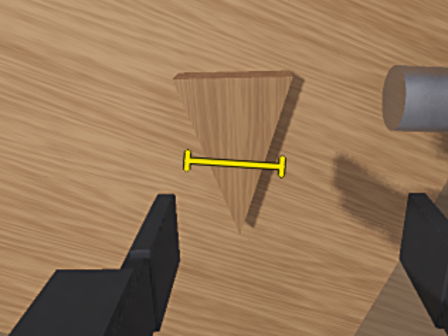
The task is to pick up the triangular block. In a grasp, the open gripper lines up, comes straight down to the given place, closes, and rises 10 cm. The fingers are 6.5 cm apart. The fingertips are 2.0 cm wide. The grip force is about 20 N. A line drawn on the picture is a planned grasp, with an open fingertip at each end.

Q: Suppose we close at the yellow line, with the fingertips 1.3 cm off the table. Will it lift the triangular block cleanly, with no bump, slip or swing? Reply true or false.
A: true
